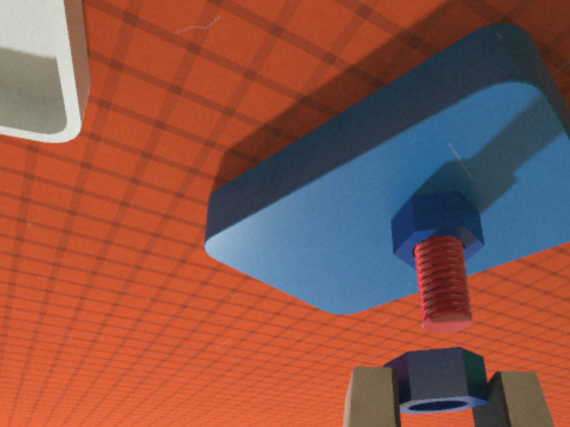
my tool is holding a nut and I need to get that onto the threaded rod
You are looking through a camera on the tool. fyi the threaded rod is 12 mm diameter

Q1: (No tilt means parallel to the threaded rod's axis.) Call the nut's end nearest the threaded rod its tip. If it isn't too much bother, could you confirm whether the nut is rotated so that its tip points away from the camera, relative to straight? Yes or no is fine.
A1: No
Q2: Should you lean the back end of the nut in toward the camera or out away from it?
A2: toward
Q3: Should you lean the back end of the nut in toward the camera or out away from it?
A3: toward
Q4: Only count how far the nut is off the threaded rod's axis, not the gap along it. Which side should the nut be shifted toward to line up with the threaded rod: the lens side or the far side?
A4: the far side
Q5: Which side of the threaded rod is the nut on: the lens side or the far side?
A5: the lens side
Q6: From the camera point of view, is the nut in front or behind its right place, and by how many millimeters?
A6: In front, 2 mm
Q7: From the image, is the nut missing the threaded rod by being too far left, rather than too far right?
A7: Yes
